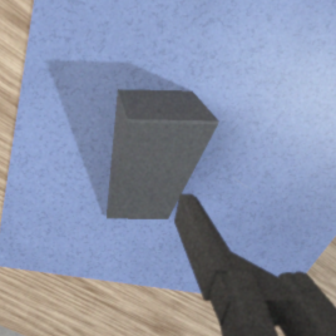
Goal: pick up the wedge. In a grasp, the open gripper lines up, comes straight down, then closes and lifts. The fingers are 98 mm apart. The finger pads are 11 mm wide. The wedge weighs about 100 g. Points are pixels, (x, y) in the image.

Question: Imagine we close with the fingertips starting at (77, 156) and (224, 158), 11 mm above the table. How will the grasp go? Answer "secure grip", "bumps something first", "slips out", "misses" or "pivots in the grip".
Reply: secure grip
